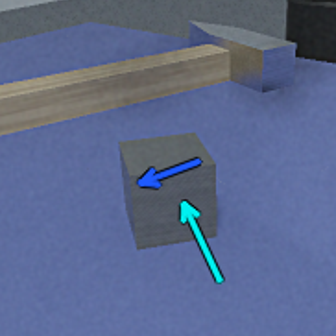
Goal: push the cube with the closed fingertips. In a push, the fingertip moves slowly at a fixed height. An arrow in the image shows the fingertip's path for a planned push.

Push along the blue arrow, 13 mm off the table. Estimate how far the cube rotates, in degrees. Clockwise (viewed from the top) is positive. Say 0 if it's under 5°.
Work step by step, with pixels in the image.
The push goes from [198, 161] to [141, 182].
In the image, it goes mostly left.
The center of mass is at [167, 188]. Projected to the push's height, it's at [167, 195].
The push's line passes above the center of mass.
Pushing left, above the center of mass, turns it counterclockwise.
Answer: -16
